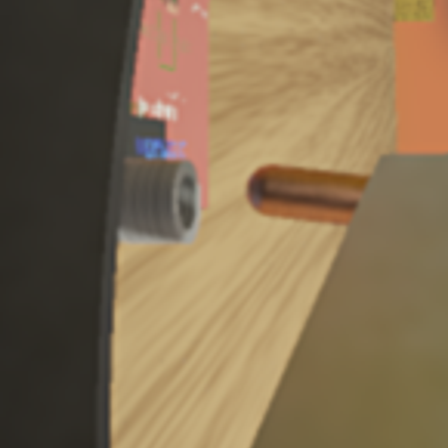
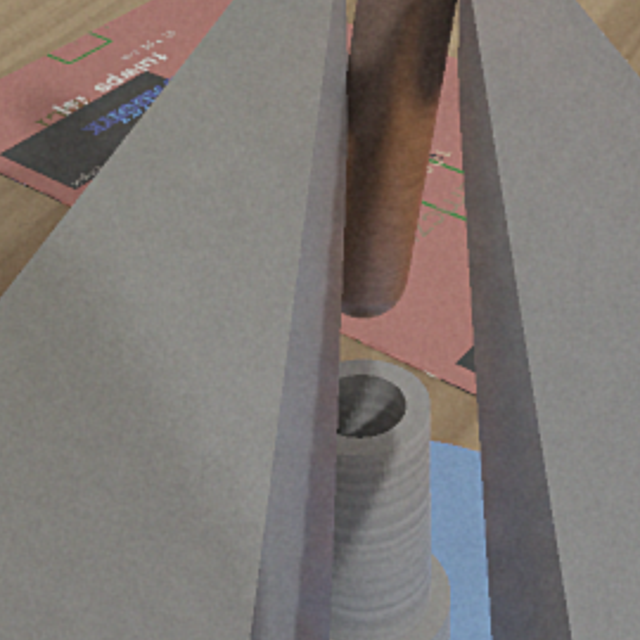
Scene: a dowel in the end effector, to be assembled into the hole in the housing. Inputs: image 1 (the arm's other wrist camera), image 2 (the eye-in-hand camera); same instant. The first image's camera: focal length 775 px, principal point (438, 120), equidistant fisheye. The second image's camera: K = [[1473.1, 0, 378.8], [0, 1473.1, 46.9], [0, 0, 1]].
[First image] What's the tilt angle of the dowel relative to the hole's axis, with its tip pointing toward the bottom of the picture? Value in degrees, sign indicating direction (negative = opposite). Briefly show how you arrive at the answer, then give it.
Tip at (246, 187)
10 mm back along its center line: (309, 195)
If it were straight, that would be at (309, 186)
The difference has a component of 8.1 px toward the bottom of the picture
At about 6.52 px/mm, that's 8.1 / 6.52 = 1.2 mm
Its back end leans asin(1.2 / 10) = 7° that way, so its tip points toward the top of the picture
So: -7
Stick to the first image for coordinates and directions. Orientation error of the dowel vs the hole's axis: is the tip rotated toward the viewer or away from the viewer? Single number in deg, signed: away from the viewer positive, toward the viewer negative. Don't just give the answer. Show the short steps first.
If it were straight, the dowel would be seen about 75° from end-on
It's seen about 80° from end-on
Its back end leans 80 - 75 = 5° away from the viewer, so its tip points toward the viewer
So: -5
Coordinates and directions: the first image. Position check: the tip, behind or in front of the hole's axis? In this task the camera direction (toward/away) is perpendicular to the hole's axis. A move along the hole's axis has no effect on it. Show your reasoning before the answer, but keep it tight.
The first image: tip at (246, 187), hole at (187, 201)
The second image: tip at (358, 307), hole at (360, 405)
Let g be the gap along the axis, d the offset away from the first image's camera, and s the offset downward in the first image
s ≈ -2.2 mm
In the first image it looks 9.1 mm out along the axis: 0.94 g + 0.33 d = 9.1
In the second image it looks 0.1 mm across the axis (right is positive): 0.65 d + 0.76 s = 0.1
Solving: g = 8.7 mm, d = 2.7 mm
So: Behind
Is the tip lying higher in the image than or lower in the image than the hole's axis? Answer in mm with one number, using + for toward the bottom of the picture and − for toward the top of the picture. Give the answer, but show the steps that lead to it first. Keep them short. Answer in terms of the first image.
Tip at (246, 187), hole at (187, 201)
Gap along the axis ≈ 8.8 mm
Pushed straight in, it lands at (193, 187)
Its miss has a component of 14.3 px toward the top of the picture
Scale that way ≈ 6.44 px/mm
Offset = 14.3 / 6.44 = 2.2 mm
So: -2.2
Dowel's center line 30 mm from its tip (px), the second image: (402, 26)
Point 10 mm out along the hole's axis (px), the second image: (357, 320)
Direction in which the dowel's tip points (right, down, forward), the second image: [-0.13, 0.87, 0.48]
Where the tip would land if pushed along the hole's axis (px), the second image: (360, 380)
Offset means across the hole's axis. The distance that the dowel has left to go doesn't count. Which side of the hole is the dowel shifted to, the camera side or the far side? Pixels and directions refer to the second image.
The far side, 3.5 mm.
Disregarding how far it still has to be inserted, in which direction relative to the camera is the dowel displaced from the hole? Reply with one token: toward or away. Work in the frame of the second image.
away
